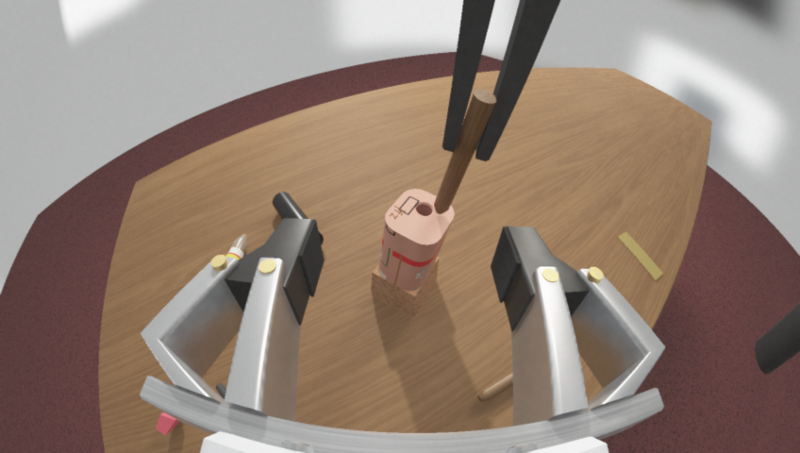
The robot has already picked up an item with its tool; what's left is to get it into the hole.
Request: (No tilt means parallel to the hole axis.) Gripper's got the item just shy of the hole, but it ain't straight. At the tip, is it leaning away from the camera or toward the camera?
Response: Away
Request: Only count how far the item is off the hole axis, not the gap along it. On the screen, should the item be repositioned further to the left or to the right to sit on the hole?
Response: It should be repositioned further to the left.
